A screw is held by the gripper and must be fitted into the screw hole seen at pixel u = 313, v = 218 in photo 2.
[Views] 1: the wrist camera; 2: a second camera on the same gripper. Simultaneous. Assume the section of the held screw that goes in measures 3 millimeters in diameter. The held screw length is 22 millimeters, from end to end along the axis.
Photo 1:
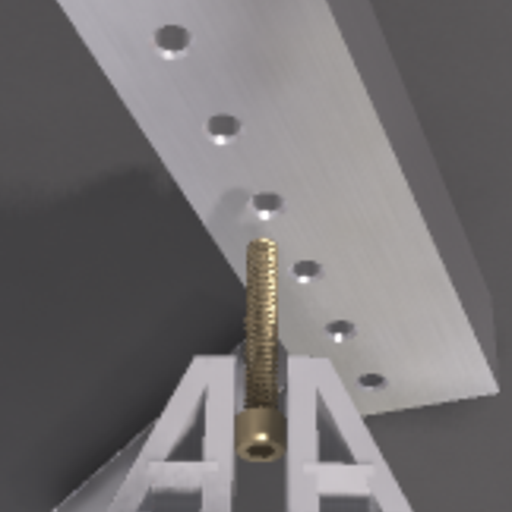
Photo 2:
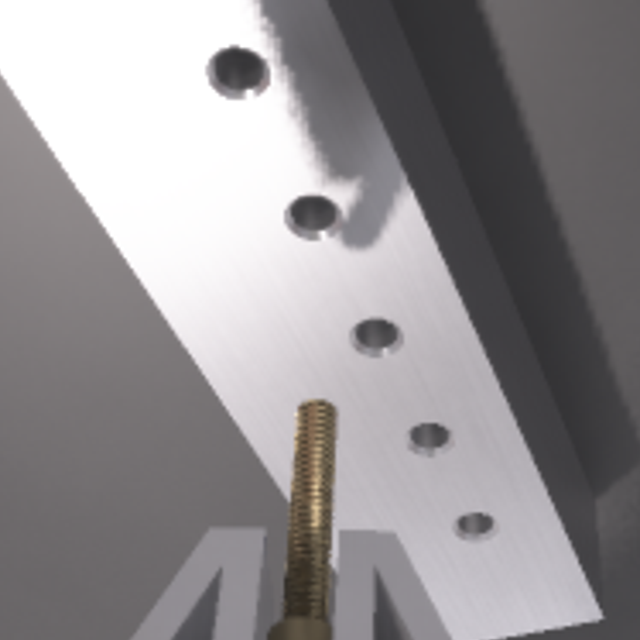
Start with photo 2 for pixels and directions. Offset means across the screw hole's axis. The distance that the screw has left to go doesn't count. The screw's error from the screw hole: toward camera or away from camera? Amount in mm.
Away from camera, 7.6 mm.

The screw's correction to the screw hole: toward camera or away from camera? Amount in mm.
Toward camera, 7.6 mm.

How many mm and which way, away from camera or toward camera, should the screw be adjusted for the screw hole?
7.6 mm toward the camera.

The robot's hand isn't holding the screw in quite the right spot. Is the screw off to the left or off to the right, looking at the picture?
It's off to the right.

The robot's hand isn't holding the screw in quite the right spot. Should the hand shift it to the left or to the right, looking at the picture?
It should shift it to the left.

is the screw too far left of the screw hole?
no
